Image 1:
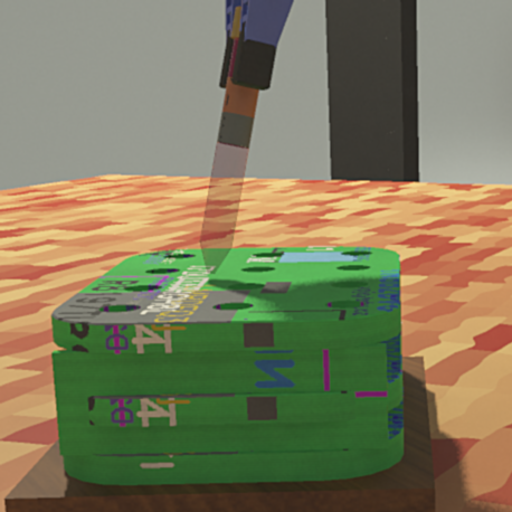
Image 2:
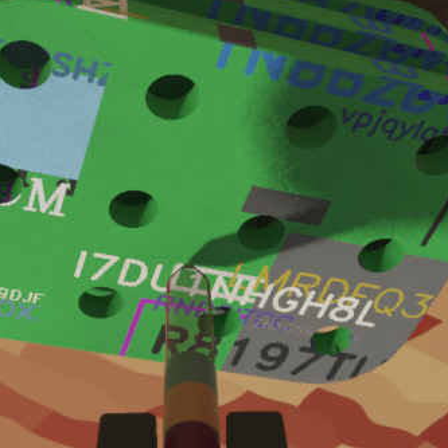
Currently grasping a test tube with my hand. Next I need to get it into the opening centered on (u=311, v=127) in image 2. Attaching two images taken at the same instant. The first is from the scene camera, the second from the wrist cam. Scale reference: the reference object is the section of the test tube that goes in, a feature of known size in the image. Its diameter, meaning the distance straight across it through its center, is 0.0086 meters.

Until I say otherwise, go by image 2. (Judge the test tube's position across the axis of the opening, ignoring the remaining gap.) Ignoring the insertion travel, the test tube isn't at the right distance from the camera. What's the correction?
Bring it closer to the camera.
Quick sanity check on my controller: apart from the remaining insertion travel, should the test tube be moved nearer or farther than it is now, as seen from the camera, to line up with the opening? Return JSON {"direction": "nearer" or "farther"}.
{"direction": "nearer"}
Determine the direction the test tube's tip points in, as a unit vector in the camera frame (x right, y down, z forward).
[0.02, -0.40, 0.91]
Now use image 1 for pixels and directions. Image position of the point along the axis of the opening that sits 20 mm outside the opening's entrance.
(347, 207)
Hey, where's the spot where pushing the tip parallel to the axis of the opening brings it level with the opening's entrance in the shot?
(211, 278)
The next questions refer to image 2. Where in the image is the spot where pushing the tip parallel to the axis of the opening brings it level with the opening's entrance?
(187, 262)
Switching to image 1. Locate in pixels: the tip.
(210, 273)
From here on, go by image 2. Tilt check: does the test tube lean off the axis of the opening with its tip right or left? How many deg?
Right, 1 deg
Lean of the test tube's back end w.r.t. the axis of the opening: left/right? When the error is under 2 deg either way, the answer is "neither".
neither
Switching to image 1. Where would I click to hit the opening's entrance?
(349, 284)
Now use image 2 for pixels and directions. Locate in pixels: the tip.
(188, 267)
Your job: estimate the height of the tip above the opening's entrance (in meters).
0.002 m
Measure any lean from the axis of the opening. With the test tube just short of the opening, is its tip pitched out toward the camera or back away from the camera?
Back away from the camera
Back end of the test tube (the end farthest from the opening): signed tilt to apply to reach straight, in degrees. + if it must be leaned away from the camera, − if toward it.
14°
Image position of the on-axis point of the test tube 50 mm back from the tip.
(191, 436)
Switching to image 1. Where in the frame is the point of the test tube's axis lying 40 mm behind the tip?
(236, 123)
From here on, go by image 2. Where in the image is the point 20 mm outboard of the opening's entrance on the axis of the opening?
(334, 196)
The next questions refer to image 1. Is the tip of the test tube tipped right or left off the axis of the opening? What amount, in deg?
Left, 12 deg
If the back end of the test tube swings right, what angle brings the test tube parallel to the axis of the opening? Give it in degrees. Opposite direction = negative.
-12
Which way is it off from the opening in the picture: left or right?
Left
